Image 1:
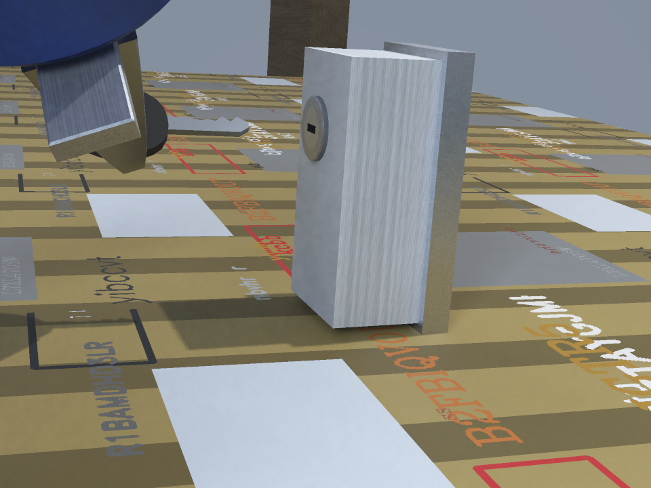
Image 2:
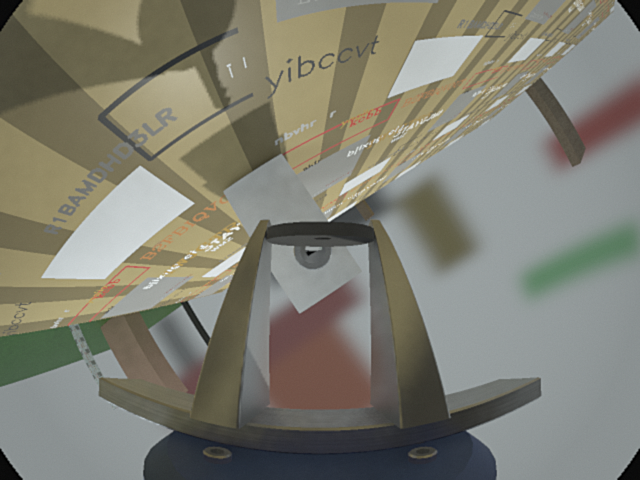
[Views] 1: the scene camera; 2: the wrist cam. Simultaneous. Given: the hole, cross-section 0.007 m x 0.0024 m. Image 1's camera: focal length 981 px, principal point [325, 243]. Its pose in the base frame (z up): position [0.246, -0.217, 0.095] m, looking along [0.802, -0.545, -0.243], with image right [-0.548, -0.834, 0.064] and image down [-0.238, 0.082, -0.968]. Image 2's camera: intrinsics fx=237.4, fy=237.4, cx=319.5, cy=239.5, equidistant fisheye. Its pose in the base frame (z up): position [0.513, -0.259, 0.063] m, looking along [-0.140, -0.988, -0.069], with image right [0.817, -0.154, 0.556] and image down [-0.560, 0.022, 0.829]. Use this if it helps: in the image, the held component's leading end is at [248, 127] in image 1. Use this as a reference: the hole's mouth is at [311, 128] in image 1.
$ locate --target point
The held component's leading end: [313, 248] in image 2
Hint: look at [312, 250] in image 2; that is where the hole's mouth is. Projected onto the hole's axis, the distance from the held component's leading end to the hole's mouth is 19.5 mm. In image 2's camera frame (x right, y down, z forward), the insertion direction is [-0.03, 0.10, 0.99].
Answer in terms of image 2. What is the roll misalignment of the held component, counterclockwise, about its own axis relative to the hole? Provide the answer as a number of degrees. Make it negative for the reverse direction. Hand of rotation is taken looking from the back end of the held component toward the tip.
-34
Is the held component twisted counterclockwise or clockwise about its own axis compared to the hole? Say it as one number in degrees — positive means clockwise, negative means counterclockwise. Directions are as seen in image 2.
34
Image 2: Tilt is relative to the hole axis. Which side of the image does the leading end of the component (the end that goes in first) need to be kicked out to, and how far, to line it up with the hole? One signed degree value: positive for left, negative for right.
-3°
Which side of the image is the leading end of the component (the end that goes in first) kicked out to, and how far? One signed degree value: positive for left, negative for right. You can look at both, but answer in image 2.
3°
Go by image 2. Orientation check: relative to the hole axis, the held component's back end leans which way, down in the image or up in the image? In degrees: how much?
up, 1°
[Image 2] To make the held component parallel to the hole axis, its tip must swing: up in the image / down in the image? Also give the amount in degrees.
up, 1°
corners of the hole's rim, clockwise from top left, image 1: [307, 122], [315, 126], [315, 134], [307, 130]
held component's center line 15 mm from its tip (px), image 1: [196, 125]
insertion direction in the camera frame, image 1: [0.94, -0.03, 0.35]
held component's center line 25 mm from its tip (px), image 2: [316, 241]
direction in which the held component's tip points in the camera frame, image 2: [-0.08, 0.11, 0.99]
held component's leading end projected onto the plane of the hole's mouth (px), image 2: [312, 250]
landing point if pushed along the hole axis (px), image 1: [311, 128]
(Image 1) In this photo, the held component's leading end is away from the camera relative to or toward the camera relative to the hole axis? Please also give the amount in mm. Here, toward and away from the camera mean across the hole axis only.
0 mm
